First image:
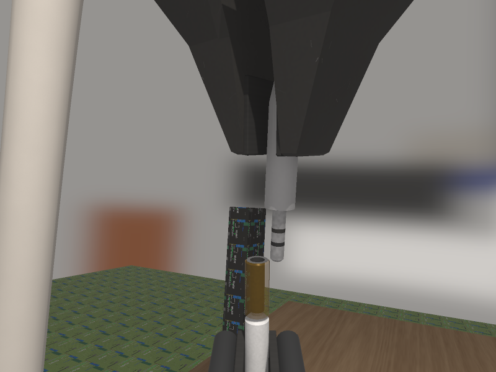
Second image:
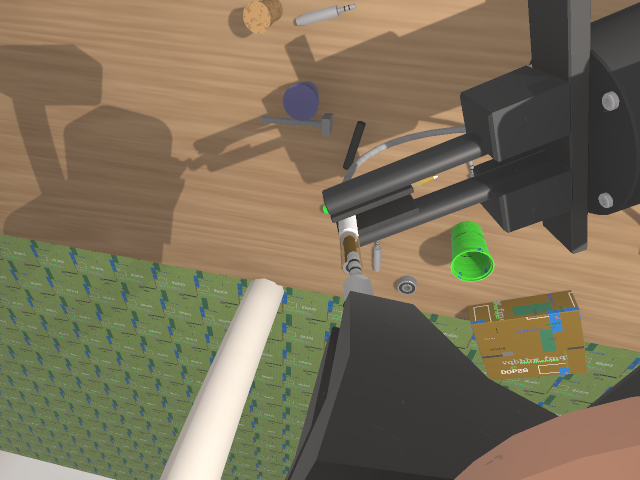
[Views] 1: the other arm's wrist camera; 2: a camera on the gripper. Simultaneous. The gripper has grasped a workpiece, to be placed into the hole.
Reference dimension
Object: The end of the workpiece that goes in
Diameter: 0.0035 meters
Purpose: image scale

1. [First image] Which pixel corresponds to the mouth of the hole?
(257, 259)

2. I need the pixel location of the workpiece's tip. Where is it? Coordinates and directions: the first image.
(276, 260)

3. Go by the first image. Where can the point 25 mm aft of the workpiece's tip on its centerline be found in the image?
(281, 163)

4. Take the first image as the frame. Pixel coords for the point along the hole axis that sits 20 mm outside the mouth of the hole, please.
(257, 184)

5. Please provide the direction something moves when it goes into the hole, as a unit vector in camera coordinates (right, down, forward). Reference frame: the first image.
[-0.01, 0.99, 0.13]

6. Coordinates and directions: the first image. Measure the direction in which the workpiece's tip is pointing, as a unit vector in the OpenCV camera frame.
[-0.04, 0.99, 0.16]

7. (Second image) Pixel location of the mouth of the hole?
(352, 267)

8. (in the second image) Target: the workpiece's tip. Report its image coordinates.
(352, 255)

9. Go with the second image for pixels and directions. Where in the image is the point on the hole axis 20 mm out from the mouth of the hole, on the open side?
(356, 315)

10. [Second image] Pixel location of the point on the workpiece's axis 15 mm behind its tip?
(357, 288)

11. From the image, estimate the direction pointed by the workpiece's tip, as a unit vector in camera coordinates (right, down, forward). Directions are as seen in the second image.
[-0.02, -0.55, 0.83]

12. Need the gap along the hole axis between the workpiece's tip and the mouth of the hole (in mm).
0.7 mm

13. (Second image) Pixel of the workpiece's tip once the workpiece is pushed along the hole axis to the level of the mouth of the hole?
(352, 253)

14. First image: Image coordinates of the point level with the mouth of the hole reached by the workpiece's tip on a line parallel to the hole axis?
(276, 262)

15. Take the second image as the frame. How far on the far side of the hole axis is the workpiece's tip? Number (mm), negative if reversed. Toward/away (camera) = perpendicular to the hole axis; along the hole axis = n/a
-5.3

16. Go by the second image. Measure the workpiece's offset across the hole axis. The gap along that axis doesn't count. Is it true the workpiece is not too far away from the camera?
Yes

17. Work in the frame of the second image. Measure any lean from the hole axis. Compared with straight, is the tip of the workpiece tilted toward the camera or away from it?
The tip is tilted 2° away from the camera.

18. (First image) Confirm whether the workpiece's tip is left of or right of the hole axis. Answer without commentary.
Right

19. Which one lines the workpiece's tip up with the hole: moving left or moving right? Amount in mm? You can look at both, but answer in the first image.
Left, 5.1 mm
